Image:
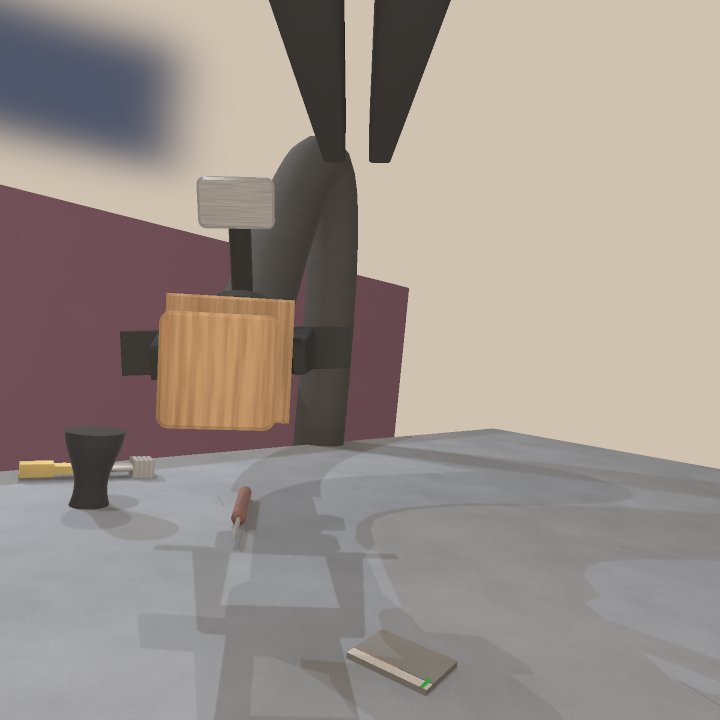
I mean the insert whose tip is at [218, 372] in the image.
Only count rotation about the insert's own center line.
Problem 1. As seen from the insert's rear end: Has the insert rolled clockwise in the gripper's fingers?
no
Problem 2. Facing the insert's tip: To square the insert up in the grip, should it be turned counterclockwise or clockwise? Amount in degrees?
4° counterclockwise
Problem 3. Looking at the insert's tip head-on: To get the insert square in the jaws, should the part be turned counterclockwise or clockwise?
counterclockwise
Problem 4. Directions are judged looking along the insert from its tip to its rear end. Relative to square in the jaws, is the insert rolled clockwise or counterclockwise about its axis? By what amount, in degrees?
4° clockwise
